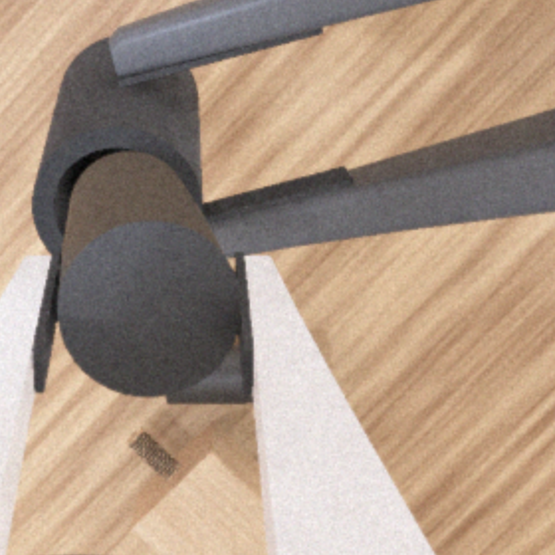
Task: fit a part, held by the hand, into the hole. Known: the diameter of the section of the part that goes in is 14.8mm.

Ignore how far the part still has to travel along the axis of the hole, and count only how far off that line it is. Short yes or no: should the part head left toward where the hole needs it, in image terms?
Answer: Yes

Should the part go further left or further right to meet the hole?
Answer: left

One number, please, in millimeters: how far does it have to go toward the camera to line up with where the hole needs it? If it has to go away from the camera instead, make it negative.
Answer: -5 mm

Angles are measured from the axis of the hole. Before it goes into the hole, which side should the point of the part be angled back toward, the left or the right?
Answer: It should be angled back toward the right.

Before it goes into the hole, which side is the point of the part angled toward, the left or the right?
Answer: It's angled toward the left.

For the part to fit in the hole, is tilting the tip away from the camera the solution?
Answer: No

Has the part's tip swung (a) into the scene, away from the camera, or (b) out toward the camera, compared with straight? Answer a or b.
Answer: a
